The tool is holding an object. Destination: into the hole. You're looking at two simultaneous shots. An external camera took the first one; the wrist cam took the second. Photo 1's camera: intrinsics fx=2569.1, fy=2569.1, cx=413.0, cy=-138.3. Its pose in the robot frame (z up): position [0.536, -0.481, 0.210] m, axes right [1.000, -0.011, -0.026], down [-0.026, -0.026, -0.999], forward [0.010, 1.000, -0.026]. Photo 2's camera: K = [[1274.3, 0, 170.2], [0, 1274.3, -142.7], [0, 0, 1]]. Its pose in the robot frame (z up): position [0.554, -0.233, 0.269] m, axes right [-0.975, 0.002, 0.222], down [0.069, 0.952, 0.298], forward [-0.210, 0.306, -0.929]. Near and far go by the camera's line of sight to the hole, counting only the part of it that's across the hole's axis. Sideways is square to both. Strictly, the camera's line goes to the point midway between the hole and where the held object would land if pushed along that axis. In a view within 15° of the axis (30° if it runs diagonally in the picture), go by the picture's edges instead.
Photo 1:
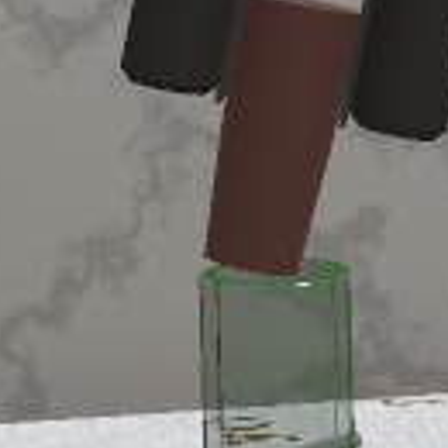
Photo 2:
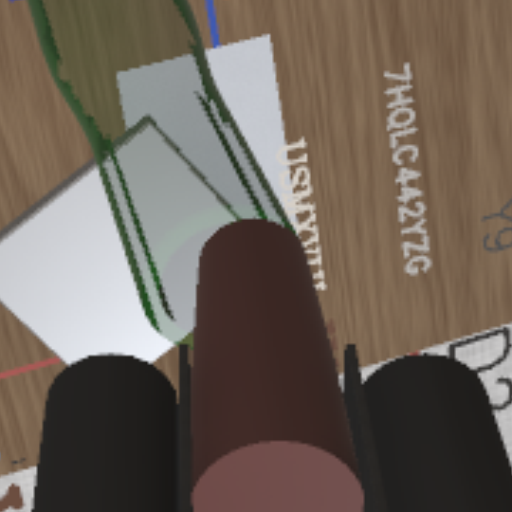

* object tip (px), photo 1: x=250, y=263
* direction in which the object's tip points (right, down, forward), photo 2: [0.00, -0.32, 0.95]
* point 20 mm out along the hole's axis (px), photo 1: x=270, y=121
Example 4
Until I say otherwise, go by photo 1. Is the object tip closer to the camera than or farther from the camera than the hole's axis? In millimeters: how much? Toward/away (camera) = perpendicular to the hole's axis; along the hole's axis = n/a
closer, 2.7 mm
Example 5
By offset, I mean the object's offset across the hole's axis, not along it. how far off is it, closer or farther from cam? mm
closer, 2.7 mm
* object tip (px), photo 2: x=253, y=264
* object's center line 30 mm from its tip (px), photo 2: x=272, y=465
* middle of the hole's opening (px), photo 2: x=224, y=280
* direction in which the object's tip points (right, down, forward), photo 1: [-0.20, 0.98, 0.00]
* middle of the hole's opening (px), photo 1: x=274, y=270
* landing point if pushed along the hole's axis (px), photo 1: x=251, y=275
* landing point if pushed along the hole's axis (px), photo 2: x=249, y=256
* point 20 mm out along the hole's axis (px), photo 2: x=275, y=398
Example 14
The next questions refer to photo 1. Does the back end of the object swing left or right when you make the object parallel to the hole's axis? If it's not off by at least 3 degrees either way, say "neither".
left
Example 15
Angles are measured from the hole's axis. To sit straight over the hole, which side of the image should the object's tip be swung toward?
Right
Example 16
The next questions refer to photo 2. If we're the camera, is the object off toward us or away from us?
toward us
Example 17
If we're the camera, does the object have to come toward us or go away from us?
away from us
